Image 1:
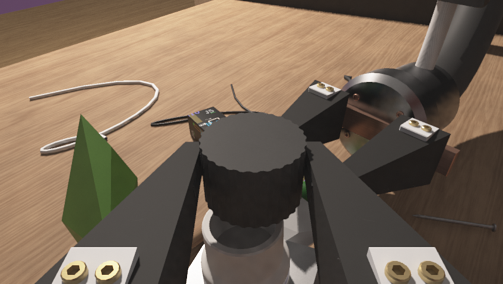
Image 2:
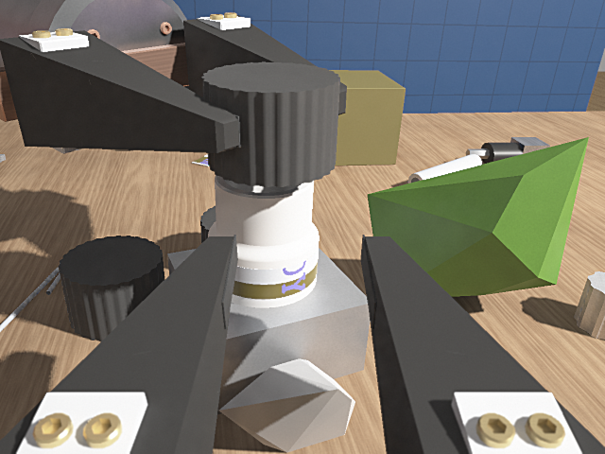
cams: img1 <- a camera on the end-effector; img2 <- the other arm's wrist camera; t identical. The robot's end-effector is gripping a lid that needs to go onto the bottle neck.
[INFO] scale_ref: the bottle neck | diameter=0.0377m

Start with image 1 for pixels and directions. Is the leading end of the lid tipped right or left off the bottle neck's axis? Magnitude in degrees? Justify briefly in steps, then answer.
Leading end at (253, 191)
20 mm back along its center line: (252, 157)
If it were straight, that would be at (251, 157)
The difference has a component of 1.4 px right
At about 2.31 px/mm, that's 1.4 / 2.31 = 0.6 mm
Its top leans asin(0.6 / 20) = 2° that way, so its leading end points left
Final answer: 2° left

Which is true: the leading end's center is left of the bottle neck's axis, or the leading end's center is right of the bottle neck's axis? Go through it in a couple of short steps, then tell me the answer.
Leading end at (253, 191), bottle neck at (242, 221)
Gap along the axis ≈ 9.9 mm
Pushed straight on, it lands at (253, 206)
Its miss has a component of 12.0 px right
Scale that way ≈ 2.13 px/mm
Offset = 12.0 / 2.13 = 5.6 mm
Final answer: Right

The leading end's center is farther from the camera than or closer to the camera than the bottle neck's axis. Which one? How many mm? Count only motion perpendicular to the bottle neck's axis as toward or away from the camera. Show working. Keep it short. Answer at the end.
Image 1: leading end at (253, 191), bottle neck at (242, 221)
Image 2: leading end at (272, 161), bottle neck at (264, 176)
Let g be the gap along the axis, d the offset away from image 1's camera, and s the offset to the right in image 1
s ≈ 5.6 mm
In image 1 it looks 13.3 mm out along the axis: 0.68 g + 0.73 d - 0.02 s = 13.3
In image 2 it looks 5.4 mm out along the axis: 0.93 g - 0.25 d - 0.27 s = 5.4
Solving: g = 9.9 mm, d = 9.2 mm
Final answer: 9.2 mm farther
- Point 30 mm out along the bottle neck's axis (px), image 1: (239, 170)
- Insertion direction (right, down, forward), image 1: [0.04, 0.83, 0.56]
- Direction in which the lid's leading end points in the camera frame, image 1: [0.00, 0.83, 0.56]
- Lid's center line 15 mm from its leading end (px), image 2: (271, 119)
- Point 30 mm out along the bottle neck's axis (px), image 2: (265, 97)
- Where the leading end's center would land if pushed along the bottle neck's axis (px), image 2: (271, 187)
